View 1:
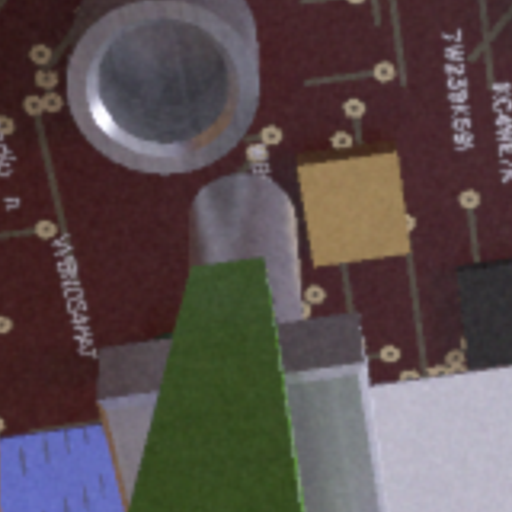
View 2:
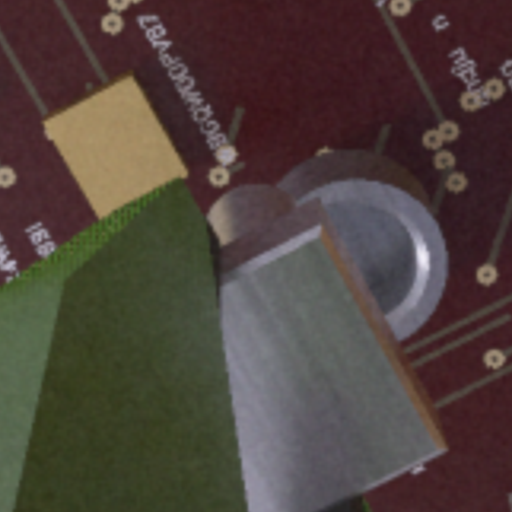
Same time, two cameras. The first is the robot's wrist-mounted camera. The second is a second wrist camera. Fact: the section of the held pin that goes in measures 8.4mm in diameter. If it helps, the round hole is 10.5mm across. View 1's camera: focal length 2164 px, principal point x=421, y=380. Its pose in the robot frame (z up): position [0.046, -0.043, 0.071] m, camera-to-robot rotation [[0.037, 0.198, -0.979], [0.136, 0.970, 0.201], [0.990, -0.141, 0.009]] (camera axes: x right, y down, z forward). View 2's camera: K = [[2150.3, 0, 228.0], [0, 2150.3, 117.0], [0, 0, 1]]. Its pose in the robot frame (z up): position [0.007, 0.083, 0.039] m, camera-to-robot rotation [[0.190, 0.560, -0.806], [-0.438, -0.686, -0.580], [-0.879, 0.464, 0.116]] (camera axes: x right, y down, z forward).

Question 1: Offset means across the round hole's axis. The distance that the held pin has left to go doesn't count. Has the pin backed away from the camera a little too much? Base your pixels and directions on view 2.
No

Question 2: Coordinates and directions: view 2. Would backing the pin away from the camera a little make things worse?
No

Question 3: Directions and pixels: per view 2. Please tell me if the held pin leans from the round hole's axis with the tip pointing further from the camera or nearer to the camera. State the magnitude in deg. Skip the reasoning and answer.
1.4 deg further

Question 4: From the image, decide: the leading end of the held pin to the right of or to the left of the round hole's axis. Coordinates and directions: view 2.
Left

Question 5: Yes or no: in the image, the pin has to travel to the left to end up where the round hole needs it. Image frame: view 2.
No
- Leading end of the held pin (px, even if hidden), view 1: x=241, y=216
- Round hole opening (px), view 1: x=163, y=88
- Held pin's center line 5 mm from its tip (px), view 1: x=243, y=248
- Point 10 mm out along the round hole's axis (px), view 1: x=161, y=145
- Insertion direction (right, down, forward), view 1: [-0.08, -0.54, 0.84]
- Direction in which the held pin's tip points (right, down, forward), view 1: [-0.09, -0.56, 0.82]
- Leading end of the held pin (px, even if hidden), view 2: x=257, y=232
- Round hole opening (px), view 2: x=355, y=267
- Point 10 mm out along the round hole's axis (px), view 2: x=364, y=310
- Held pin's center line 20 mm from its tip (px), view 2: x=261, y=317
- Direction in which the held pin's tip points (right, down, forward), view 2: [0.00, -0.25, 0.97]
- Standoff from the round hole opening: 6.7 mm
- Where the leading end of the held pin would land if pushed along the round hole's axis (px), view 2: x=254, y=206
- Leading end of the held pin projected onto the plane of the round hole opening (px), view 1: x=240, y=176

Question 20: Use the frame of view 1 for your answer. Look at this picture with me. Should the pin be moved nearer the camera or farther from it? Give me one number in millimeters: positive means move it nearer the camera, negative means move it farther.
+7.8 mm

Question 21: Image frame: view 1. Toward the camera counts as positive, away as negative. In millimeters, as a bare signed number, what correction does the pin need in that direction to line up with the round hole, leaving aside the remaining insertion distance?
7.8
